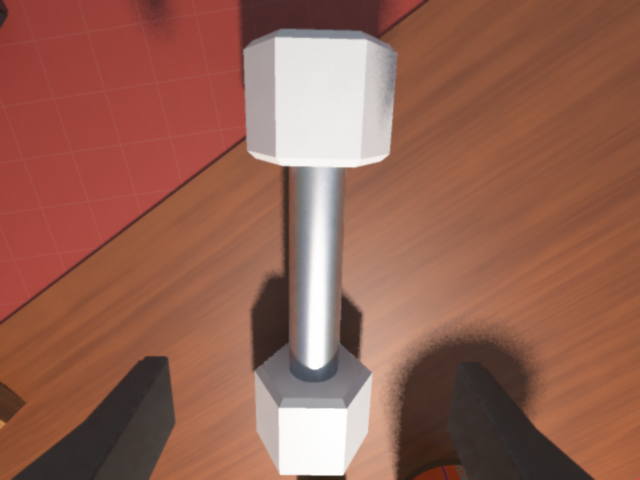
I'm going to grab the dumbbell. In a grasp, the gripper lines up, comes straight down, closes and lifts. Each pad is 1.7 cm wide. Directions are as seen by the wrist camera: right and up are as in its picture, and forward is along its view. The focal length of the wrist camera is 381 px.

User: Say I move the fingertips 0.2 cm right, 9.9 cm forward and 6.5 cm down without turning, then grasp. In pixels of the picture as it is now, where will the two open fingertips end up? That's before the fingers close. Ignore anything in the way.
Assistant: (252, 442) and (388, 444)

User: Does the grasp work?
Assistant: No.

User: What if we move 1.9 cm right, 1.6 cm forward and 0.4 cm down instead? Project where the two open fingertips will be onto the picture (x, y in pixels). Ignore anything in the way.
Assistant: (261, 382) and (498, 386)

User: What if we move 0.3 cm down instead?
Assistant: (172, 402) and (451, 408)
